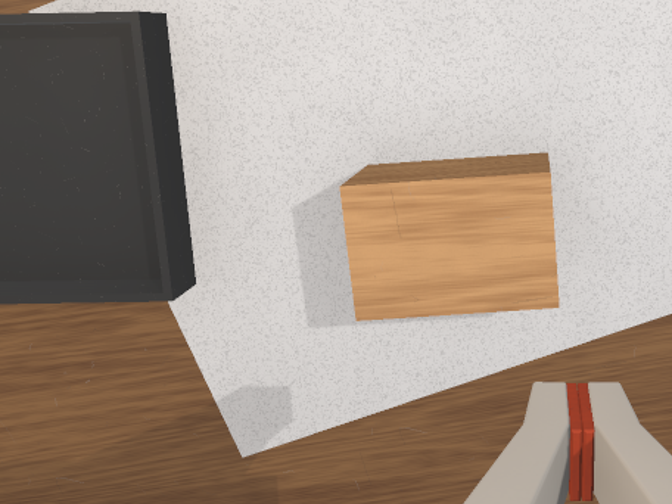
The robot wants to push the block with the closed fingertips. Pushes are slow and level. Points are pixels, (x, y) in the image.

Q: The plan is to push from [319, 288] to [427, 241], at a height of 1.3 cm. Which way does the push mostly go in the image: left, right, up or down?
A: right

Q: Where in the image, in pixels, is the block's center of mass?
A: [457, 231]

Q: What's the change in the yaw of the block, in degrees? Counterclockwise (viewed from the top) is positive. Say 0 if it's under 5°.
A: 0
